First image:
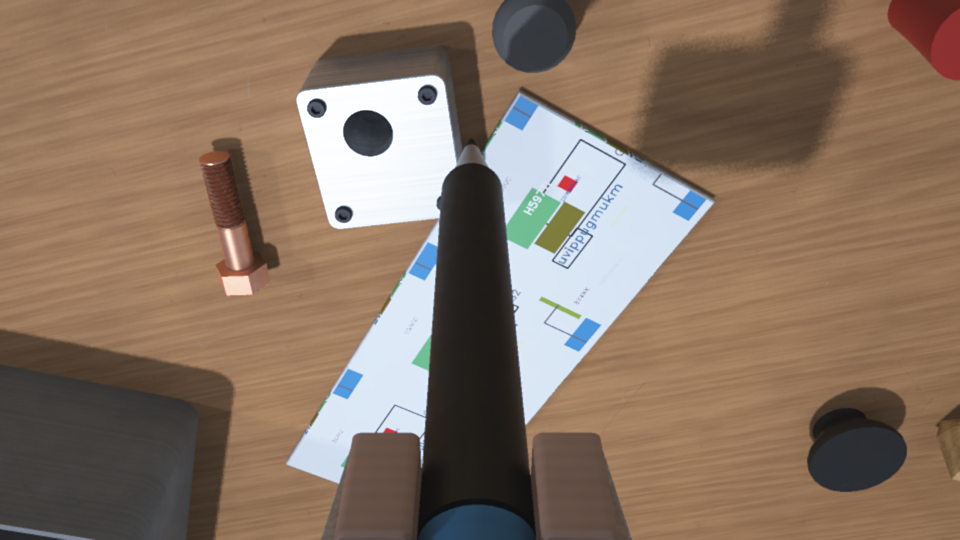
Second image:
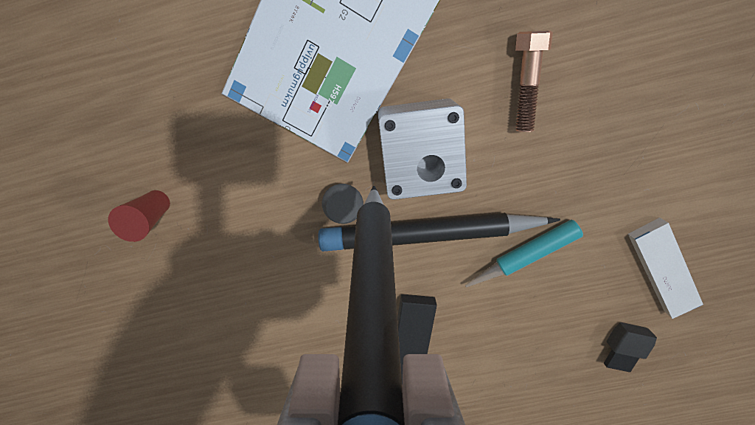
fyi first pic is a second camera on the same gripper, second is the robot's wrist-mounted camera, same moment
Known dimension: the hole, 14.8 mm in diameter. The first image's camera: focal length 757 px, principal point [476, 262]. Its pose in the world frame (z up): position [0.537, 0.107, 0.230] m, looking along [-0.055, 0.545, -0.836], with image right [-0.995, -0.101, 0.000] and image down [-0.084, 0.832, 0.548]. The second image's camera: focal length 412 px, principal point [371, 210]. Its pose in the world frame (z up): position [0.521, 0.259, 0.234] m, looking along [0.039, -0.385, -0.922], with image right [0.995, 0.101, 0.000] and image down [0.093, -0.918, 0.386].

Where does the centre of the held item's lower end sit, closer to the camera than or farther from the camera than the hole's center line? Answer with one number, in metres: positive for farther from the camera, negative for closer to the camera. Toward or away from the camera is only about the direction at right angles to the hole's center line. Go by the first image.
-0.0102
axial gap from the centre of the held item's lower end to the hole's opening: 0.0156 m
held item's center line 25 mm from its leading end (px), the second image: [373, 209]
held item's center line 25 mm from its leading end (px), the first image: [471, 178]
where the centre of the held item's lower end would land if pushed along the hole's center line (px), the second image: [373, 177]
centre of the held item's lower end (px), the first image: [471, 140]
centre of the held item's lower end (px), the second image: [373, 187]
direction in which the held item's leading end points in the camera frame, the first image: [-0.01, -0.50, 0.87]
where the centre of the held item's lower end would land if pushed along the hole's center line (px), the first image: [471, 118]
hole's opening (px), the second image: [431, 168]
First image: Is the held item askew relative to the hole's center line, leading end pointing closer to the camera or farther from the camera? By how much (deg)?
3 degrees farther
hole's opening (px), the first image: [368, 133]
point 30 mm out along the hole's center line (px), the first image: [354, 181]
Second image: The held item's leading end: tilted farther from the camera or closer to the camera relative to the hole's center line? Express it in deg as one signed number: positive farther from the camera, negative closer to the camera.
-3
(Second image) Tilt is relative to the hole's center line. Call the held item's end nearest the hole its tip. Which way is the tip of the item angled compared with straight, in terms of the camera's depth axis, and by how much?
Toward the camera, 3°
